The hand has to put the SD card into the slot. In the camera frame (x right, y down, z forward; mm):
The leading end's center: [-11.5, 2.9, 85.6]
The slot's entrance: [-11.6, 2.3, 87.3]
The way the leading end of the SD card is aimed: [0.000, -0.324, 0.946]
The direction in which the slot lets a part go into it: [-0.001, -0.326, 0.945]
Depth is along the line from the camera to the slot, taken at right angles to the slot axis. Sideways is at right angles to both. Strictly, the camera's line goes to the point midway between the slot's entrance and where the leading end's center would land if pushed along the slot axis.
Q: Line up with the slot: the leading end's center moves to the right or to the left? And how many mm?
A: 0 mm
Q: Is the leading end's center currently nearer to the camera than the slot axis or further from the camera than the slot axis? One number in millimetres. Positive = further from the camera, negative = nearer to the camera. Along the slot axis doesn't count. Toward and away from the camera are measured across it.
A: 0
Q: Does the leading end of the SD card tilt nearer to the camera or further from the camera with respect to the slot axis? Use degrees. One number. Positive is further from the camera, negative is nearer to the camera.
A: 0
